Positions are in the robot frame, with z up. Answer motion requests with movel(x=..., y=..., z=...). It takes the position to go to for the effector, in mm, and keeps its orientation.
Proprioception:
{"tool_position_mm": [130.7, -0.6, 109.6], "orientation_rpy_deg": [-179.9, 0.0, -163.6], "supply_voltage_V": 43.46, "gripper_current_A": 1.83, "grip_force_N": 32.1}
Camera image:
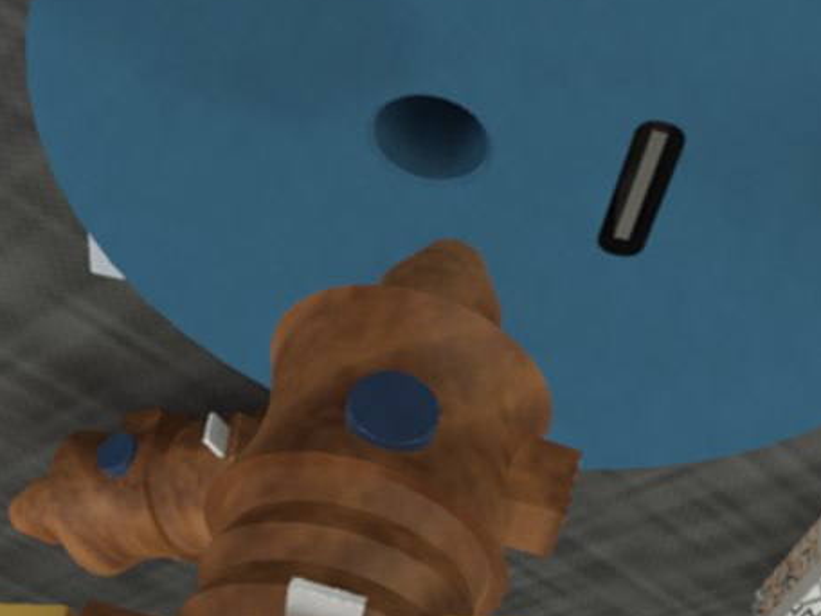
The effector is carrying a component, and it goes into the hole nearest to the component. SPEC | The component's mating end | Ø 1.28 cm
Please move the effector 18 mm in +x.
movel(x=148.7, y=-0.6, z=109.6)

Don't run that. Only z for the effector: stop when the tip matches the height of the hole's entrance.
movel(x=130.7, y=-0.6, z=87.9)
